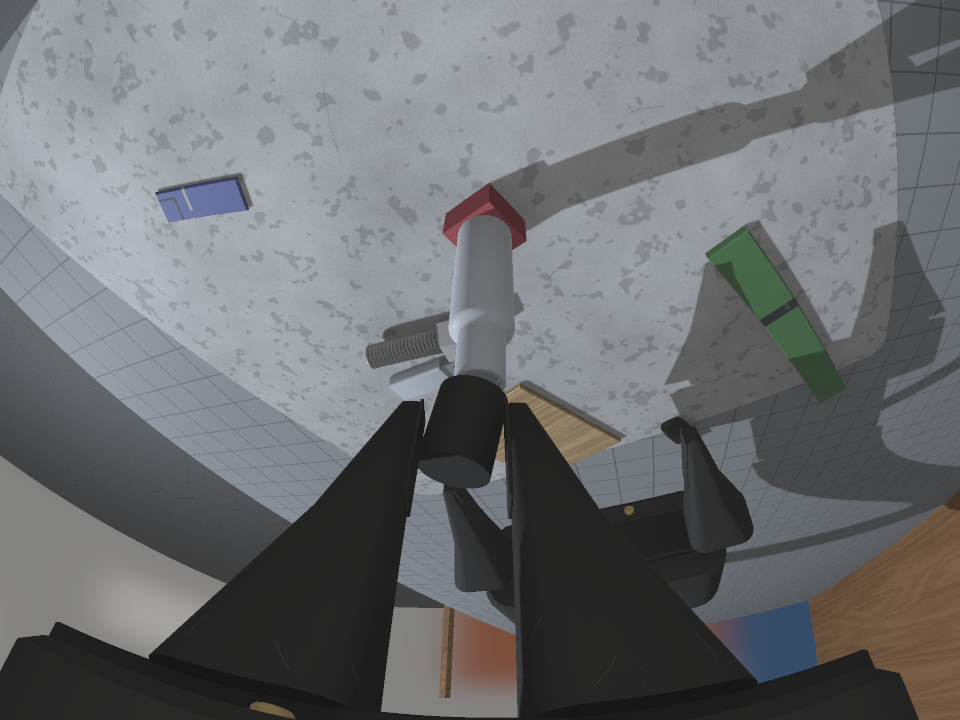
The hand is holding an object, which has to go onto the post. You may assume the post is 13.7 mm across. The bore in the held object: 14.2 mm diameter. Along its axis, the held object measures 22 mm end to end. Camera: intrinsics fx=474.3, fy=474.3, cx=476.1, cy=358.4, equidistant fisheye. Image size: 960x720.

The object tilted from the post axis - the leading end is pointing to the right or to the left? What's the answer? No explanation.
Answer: right
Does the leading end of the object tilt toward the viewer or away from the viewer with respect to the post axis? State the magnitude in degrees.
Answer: toward, 1°
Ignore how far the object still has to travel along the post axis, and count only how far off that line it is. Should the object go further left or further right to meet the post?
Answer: right
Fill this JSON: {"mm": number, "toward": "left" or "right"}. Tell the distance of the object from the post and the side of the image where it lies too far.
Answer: {"mm": 1, "toward": "left"}
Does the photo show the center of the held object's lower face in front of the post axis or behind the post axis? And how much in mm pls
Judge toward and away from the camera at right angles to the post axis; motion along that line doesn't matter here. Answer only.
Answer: 0 mm
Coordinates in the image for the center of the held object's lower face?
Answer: (473, 396)
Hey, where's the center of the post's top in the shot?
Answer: (479, 384)
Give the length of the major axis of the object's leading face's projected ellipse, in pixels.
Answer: 70 px
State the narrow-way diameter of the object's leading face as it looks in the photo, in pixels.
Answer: 39 px
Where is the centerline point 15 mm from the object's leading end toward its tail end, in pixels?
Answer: (459, 446)
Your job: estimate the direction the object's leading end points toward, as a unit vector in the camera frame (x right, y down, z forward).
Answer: [0.22, -0.75, 0.62]
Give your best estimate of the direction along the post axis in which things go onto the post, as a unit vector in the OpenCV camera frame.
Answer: [0.03, -0.77, 0.64]
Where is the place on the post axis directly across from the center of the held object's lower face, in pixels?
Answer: (479, 396)
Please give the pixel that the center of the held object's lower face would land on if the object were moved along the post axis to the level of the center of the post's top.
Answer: (474, 384)
